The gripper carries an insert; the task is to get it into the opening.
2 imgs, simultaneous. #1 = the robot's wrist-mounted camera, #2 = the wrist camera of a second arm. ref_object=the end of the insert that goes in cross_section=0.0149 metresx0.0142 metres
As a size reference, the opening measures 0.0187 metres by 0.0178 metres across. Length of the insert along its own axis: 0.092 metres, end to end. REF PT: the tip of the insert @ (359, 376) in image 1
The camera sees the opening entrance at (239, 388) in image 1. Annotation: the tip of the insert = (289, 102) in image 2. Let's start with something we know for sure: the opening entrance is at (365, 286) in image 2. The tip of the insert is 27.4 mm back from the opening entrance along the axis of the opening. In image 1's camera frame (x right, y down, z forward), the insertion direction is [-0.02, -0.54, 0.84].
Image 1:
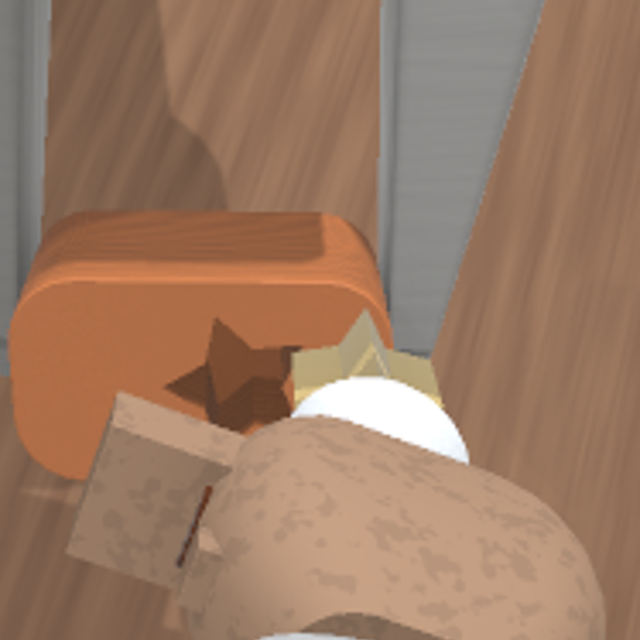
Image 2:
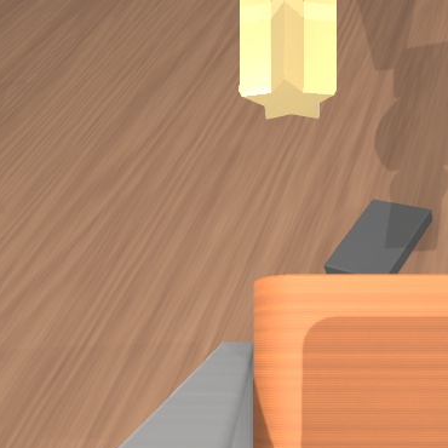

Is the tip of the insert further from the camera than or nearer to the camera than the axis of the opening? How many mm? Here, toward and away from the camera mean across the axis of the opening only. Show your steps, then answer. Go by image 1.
Image 1: tip at (359, 376), opening at (239, 388)
Image 2: tip at (289, 102), opening at (365, 286)
Let g be the gap along the axis, d the offset away from image 1's camera, and s the offset to the right in image 1
s ≈ 14.0 mm
In image 1 it looks -1.5 mm out along the axis: 0.37 g + 0.93 d - 0.09 s = -1.5
In image 2 it looks 28.9 mm out along the axis: 0.99 g - 0.13 d + 0.02 s = 28.9
Solving: g = 27.4 mm, d = -11.2 mm
So: 11.2 mm nearer
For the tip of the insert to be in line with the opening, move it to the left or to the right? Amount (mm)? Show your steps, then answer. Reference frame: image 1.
Tip at (359, 376), opening at (239, 388)
Gap along the axis ≈ 27.4 mm
Pushed straight in, it lands at (346, 293)
Its miss has a component of 112.1 px to the right
Scale that way ≈ 8.03 px/mm
Offset = 112.1 / 8.03 = 14.0 mm
So: 14.0 mm left
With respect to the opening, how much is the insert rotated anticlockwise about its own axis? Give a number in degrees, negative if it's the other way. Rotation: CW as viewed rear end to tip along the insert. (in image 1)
-21
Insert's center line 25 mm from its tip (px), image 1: (374, 472)
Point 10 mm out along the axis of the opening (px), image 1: (239, 419)
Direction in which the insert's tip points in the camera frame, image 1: [-0.02, -0.54, 0.84]
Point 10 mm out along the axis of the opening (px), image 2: (365, 230)
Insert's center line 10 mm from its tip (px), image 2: (289, 40)
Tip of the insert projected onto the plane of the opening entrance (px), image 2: (288, 275)
